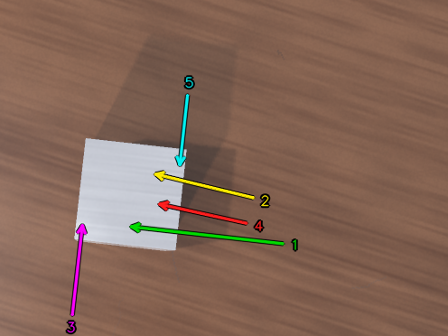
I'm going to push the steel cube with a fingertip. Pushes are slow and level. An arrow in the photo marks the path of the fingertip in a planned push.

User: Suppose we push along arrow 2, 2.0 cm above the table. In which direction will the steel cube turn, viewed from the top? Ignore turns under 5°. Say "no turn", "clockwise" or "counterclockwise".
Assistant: counterclockwise
